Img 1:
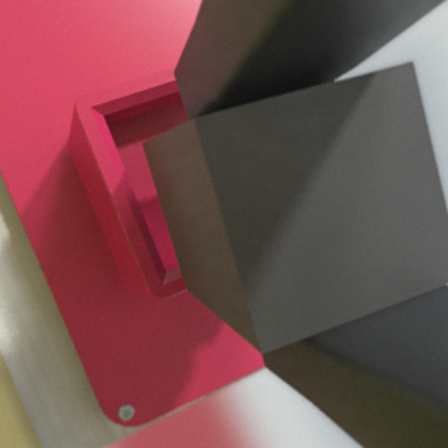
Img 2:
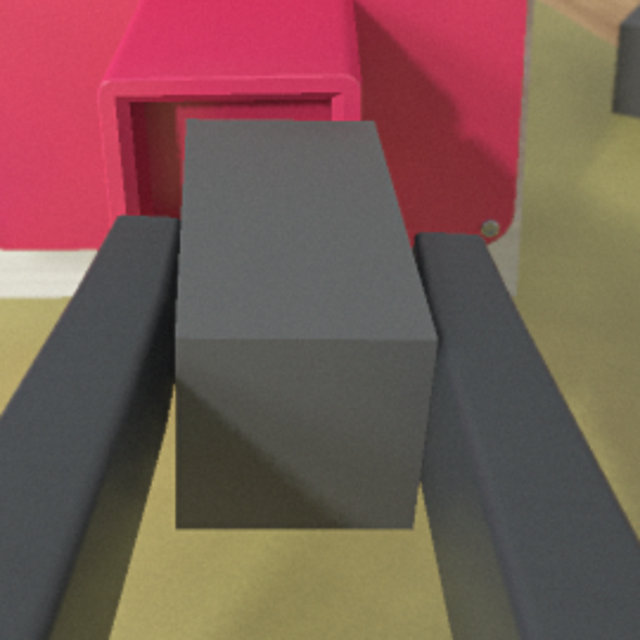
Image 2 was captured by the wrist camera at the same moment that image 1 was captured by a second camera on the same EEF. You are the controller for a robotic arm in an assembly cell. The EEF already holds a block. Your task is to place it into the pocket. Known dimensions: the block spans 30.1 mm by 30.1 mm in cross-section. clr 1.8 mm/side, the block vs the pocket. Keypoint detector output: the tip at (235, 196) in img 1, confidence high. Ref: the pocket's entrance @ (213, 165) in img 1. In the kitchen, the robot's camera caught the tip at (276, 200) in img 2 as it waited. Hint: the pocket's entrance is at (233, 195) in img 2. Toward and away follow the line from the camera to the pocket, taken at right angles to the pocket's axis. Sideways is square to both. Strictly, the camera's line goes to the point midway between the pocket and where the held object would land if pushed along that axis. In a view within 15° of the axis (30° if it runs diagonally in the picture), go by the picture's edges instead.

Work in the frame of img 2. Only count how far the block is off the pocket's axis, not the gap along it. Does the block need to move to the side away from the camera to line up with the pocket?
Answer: Yes

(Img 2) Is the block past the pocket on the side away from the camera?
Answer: No

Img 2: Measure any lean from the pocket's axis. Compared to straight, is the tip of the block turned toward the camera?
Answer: Yes

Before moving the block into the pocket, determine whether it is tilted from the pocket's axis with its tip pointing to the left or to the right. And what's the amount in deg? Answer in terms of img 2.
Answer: Left, 5.1 degrees

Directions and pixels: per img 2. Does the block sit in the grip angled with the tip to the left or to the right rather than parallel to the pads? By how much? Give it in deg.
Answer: Left, 5.0 degrees

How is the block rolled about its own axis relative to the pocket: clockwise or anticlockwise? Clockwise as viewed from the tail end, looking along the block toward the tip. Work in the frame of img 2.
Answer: Clockwise

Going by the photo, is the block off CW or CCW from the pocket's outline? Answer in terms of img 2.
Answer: It's off 4.2° CW.
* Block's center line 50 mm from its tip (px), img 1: (327, 203)
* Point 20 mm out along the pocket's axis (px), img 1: (239, 152)
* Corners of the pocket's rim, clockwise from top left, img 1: (103, 113), (256, 64), (311, 212), (167, 272)
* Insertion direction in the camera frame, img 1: [-0.33, 0.02, 0.94]
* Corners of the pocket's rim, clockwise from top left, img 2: (127, 107), (331, 103), (334, 279), (143, 280)
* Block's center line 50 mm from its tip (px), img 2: (298, 416)
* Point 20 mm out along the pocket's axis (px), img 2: (224, 259)
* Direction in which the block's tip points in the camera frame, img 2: [-0.02, -0.42, 0.91]
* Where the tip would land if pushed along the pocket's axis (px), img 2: (277, 189)
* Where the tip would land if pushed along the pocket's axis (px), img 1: (230, 197)
